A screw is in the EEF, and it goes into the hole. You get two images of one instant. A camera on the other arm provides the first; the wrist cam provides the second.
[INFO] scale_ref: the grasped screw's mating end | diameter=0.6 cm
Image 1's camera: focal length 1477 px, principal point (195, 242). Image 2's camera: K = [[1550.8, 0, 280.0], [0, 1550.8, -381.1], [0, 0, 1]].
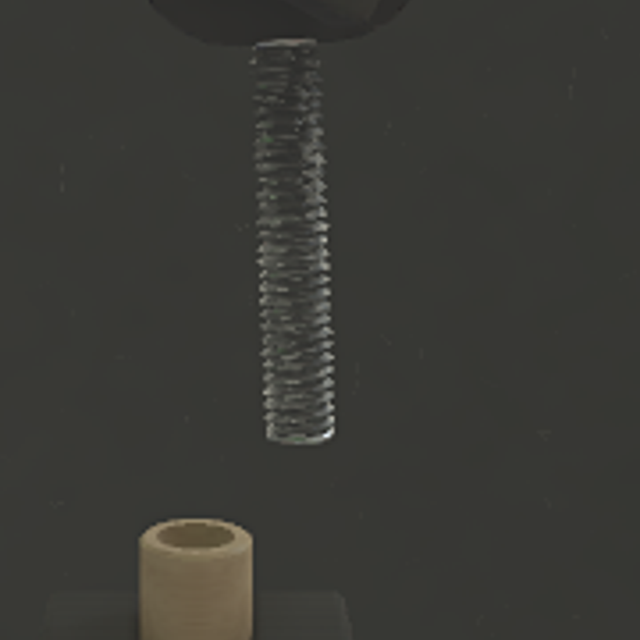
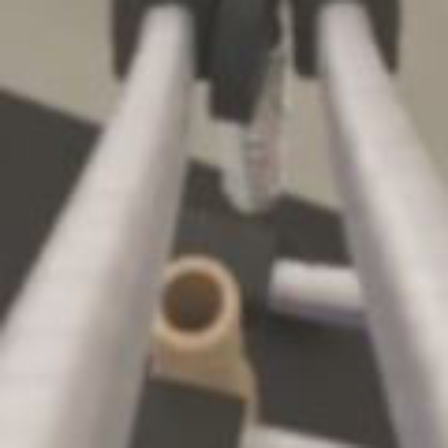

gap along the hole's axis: 10.7 mm
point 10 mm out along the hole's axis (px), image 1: (195, 428)
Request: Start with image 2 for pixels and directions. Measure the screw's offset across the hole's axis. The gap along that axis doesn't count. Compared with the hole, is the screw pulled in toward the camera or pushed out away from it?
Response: Pushed out
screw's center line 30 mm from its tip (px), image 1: (286, 84)
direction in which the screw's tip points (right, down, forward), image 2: [-0.02, 0.69, 0.72]
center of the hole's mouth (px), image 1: (195, 535)
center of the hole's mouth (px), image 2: (192, 301)
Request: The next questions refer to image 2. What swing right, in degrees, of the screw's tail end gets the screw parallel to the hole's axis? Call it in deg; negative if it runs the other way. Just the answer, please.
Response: -1
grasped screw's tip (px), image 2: (253, 186)
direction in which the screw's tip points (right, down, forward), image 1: [0.05, 0.98, 0.17]
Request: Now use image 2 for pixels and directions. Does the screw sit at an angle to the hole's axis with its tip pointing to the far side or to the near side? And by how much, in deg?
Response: far side, 3°
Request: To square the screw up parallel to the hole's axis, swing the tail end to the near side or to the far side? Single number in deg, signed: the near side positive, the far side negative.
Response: -3
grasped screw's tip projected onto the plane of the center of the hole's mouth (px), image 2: (254, 231)
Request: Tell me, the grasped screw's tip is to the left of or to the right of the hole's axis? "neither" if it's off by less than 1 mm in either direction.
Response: right
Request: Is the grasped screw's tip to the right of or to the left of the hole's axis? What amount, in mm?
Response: right, 7.3 mm
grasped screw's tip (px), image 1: (300, 435)
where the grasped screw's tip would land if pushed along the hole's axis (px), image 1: (299, 555)
